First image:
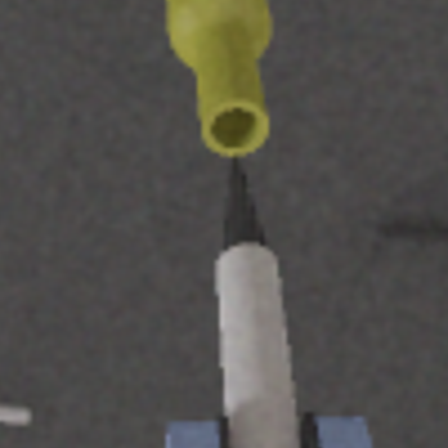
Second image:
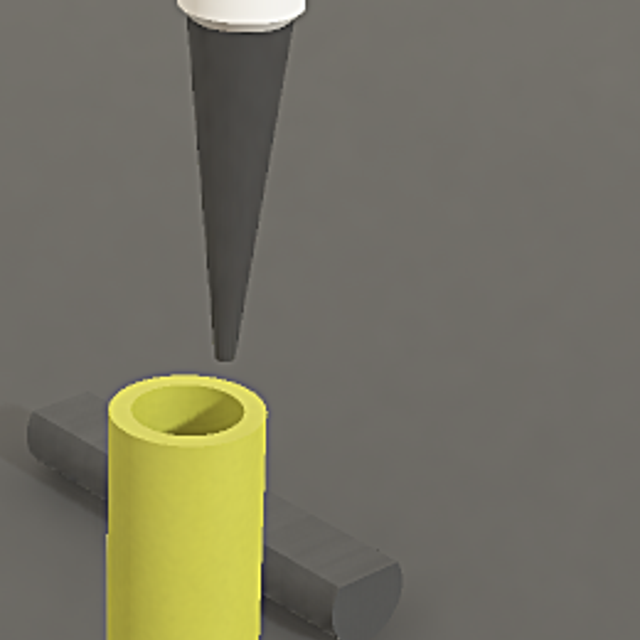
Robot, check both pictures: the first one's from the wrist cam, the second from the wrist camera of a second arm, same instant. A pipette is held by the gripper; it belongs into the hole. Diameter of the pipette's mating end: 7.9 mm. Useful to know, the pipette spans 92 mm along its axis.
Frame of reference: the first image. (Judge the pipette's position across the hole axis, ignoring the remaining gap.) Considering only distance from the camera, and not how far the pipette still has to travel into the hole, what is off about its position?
It is too far from the camera
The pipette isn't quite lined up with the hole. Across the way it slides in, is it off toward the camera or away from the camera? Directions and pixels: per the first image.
away
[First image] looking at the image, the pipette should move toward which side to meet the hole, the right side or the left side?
the right side
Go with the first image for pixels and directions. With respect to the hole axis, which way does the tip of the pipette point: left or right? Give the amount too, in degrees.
1° right
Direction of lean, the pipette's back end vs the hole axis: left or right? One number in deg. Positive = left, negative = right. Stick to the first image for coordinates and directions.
+1
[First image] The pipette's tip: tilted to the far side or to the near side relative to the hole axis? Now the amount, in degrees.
0°
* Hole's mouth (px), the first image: [235, 128]
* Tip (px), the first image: [235, 157]
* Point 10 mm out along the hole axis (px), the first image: [240, 161]
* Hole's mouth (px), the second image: [187, 410]
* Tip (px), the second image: [224, 357]
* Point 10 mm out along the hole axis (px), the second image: [190, 290]
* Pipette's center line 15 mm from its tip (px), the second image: [233, 177]
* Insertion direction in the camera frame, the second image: [-0.01, 0.92, 0.38]
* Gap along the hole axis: 3.0 mm
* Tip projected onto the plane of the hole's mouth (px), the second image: [223, 392]
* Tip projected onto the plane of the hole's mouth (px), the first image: [234, 148]
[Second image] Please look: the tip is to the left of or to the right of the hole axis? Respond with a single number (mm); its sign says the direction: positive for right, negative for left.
+2.8
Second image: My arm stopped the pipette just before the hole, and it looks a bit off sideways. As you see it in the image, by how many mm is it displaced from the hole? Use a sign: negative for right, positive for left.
-2.8 mm
